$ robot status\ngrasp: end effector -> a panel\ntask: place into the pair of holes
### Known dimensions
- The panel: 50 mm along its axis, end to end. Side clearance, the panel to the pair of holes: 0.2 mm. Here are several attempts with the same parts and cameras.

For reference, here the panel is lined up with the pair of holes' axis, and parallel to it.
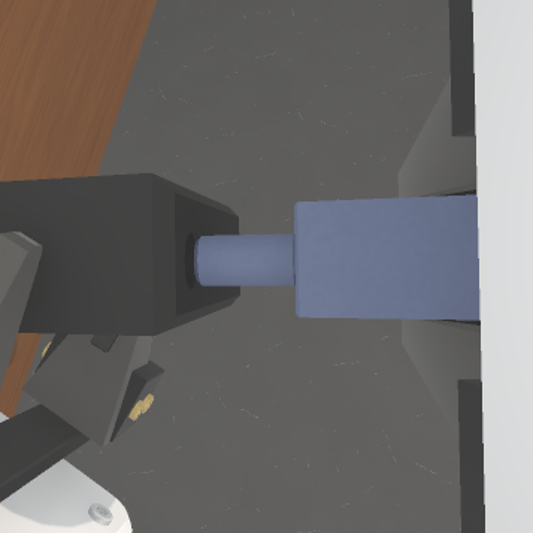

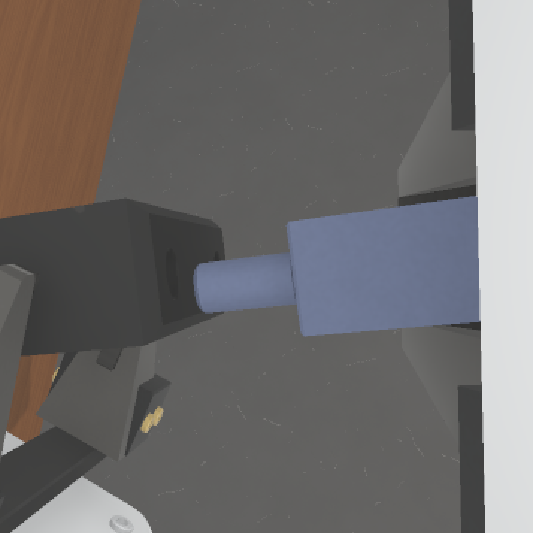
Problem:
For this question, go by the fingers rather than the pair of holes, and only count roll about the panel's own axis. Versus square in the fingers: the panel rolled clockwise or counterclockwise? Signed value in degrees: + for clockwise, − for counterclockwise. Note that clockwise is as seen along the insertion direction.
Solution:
0

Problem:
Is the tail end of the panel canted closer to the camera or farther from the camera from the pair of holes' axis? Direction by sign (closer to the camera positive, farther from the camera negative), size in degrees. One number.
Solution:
0

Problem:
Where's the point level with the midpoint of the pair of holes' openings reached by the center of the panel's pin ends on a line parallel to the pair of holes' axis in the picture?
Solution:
(192, 287)

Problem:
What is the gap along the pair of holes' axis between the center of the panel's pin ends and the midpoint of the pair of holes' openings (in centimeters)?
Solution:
0.51 cm

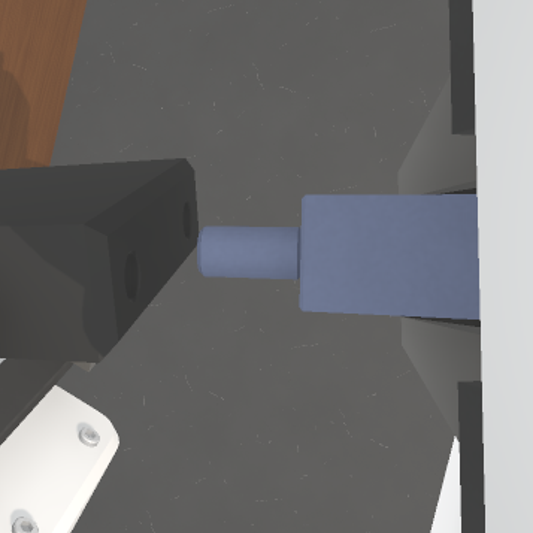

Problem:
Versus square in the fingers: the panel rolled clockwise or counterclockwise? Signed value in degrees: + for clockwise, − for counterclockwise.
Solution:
0

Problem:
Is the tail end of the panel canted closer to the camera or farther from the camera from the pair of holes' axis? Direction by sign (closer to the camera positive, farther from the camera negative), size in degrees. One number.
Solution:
-3

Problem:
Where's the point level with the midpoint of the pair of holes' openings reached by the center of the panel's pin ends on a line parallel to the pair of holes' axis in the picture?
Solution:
(154, 253)

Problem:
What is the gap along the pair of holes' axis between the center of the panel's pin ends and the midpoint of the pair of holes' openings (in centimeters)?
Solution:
1.12 cm

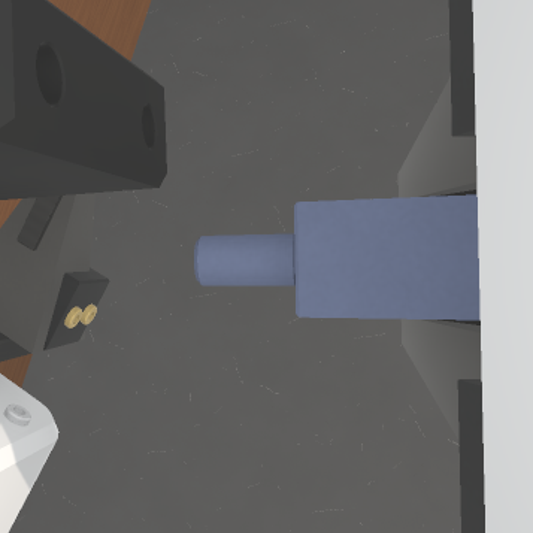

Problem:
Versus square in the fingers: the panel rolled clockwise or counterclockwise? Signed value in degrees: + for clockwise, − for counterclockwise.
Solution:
0

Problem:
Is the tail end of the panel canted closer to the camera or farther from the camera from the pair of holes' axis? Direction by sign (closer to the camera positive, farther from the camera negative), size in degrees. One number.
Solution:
-3

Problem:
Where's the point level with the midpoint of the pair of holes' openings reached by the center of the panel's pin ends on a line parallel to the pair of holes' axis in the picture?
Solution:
(154, 262)

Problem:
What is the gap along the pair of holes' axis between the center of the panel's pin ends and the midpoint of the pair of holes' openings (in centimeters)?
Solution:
1.14 cm

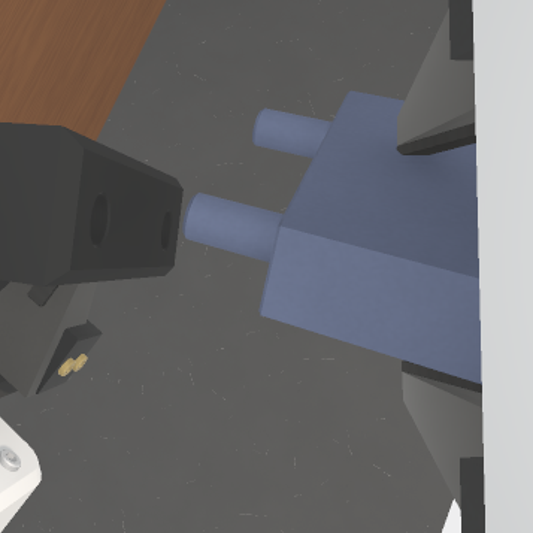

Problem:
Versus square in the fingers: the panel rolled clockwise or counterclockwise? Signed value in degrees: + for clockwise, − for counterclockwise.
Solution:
-30

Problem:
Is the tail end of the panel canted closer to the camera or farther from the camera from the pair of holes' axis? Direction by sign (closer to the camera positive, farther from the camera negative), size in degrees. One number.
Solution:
1

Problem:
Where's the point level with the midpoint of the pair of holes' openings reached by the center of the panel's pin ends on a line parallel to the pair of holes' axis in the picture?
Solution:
(153, 159)

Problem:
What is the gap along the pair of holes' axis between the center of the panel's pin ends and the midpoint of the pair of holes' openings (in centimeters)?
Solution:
1.26 cm

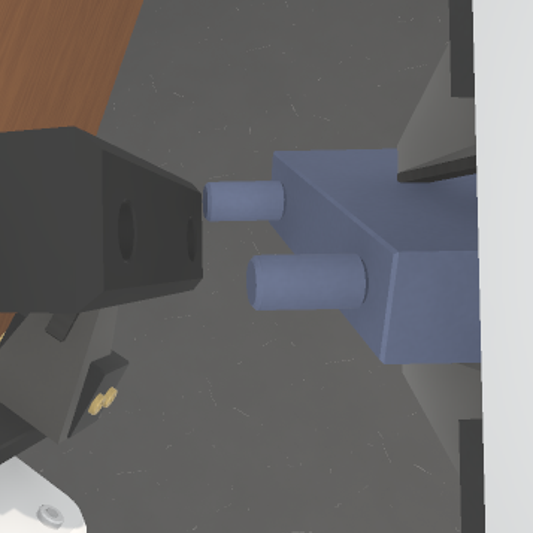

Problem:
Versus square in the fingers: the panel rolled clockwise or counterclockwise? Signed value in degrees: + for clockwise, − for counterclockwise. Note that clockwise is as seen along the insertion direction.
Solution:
-21

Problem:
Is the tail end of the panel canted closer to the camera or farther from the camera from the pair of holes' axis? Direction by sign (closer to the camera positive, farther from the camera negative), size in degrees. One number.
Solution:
-20

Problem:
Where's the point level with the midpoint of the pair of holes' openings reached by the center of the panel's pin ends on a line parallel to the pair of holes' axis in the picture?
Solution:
(172, 236)

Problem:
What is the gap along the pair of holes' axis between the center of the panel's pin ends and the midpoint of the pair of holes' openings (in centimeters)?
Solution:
0.80 cm

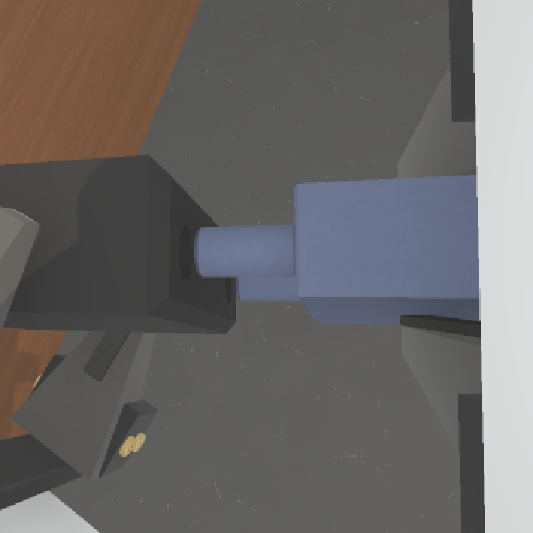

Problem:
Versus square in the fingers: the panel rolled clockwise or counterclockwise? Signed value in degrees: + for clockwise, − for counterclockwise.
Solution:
8

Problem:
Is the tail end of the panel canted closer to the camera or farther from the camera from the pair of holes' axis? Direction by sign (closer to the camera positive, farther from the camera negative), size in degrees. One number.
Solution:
0

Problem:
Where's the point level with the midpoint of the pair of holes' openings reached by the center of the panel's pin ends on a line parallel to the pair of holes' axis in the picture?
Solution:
(210, 269)

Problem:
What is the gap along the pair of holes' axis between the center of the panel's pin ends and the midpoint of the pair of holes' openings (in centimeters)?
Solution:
0.18 cm

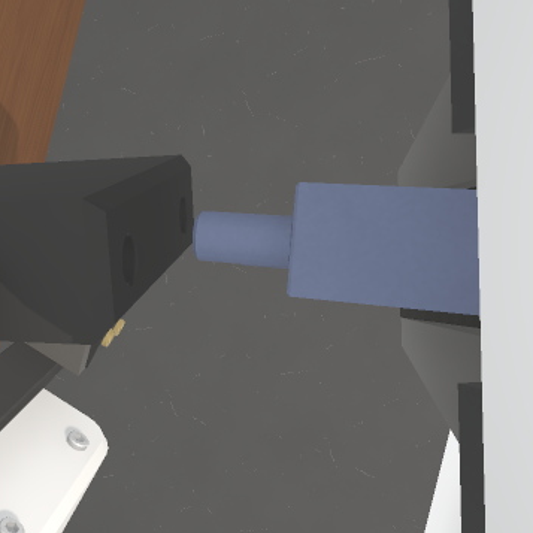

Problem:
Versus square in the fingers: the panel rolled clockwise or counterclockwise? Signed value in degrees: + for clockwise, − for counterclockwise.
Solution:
1

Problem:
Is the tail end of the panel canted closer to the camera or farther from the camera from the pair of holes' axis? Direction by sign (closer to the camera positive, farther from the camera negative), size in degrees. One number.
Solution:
1

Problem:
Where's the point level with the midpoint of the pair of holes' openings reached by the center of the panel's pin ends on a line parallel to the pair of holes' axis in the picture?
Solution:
(157, 242)

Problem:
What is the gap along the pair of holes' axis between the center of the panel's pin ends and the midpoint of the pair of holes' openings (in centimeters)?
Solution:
1.10 cm
